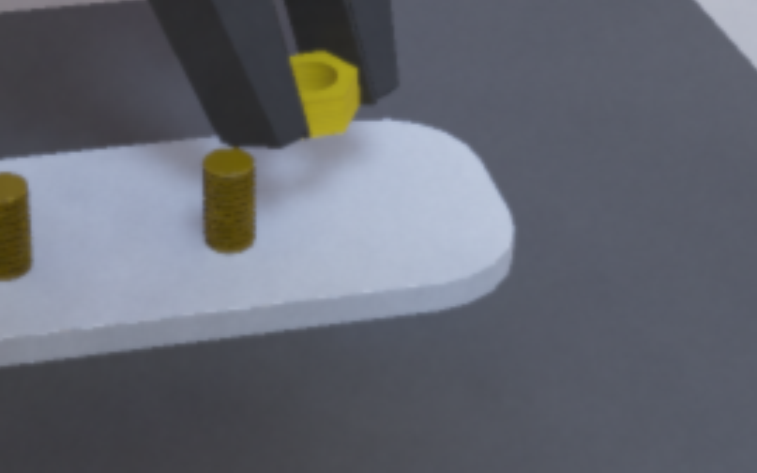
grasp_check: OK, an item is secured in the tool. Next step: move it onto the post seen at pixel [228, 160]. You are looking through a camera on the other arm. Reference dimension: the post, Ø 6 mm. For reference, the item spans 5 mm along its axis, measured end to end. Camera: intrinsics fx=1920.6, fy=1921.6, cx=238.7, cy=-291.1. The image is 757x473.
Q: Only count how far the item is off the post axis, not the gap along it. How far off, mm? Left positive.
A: -9.3 mm
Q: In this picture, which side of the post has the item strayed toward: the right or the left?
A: It has strayed toward the right.
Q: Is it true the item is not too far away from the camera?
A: No
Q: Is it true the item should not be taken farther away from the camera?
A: Yes
